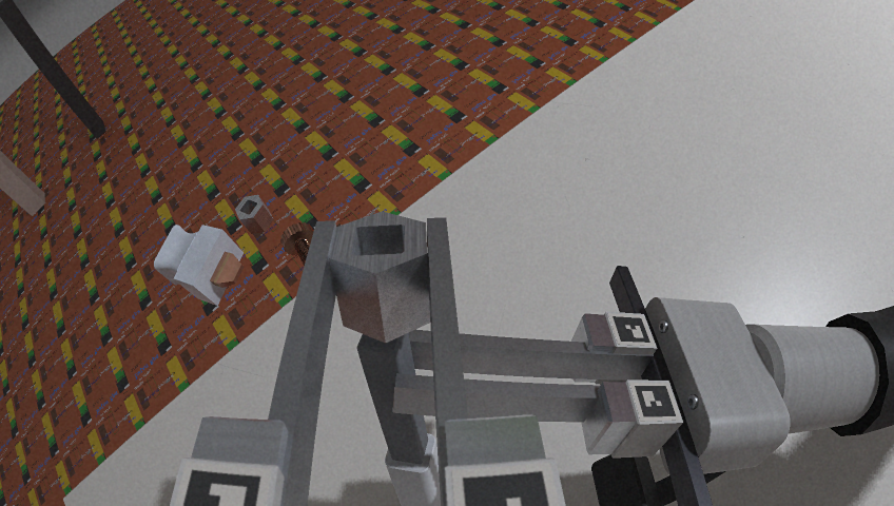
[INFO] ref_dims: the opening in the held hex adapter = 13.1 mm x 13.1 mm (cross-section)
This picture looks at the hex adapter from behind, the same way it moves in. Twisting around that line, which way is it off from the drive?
Counterclockwise.
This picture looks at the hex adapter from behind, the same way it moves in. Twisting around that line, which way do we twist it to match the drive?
Clockwise.
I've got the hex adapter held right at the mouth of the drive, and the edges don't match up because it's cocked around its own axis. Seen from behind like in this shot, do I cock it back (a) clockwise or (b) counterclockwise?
a
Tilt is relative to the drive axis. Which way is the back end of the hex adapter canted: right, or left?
It's canted right.
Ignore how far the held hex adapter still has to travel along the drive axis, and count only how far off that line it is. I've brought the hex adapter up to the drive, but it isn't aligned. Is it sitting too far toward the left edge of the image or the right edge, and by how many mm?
The right edge, 3.3 mm
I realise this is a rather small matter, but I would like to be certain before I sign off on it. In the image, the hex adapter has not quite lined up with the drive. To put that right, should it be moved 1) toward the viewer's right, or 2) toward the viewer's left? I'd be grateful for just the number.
2
